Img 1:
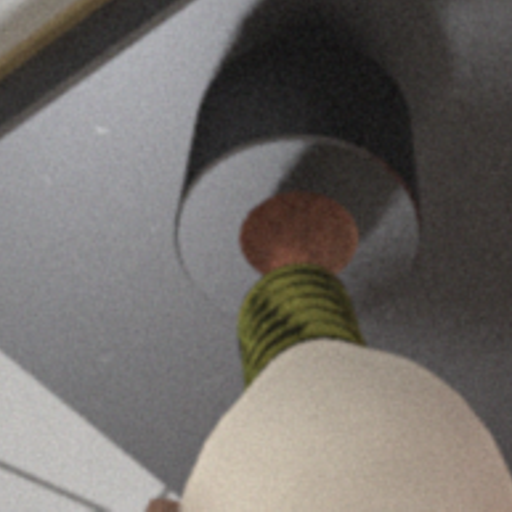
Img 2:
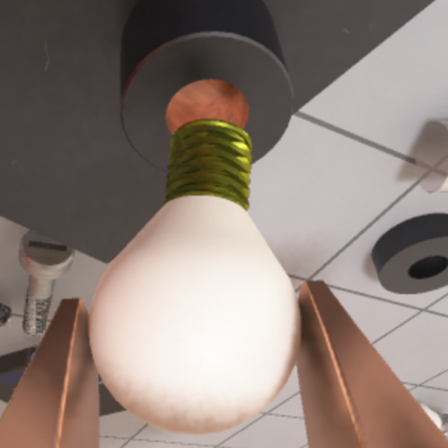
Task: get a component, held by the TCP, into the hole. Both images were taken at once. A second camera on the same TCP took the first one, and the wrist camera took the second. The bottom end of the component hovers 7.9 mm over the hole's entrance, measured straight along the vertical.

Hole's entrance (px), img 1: x=298, y=239
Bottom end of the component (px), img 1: x=294, y=315
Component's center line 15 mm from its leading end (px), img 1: x=320, y=430
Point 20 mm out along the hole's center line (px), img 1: x=290, y=420
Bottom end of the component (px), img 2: x=212, y=142
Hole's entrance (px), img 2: x=207, y=116
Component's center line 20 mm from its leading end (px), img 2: x=200, y=272
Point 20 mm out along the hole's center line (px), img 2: x=220, y=212
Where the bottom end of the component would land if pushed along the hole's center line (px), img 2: x=207, y=107
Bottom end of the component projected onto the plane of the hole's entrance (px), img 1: x=297, y=250
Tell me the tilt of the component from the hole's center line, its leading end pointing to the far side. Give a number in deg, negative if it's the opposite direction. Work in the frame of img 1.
14
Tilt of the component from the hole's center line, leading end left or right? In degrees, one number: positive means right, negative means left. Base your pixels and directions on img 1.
-11
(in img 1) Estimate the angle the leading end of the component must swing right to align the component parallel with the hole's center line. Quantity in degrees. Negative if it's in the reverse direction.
11
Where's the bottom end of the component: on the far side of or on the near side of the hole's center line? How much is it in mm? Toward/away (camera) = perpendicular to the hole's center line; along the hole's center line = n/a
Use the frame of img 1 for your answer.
1.6 mm to the far side
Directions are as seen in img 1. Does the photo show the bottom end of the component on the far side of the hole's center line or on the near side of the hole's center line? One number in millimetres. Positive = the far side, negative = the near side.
1.6
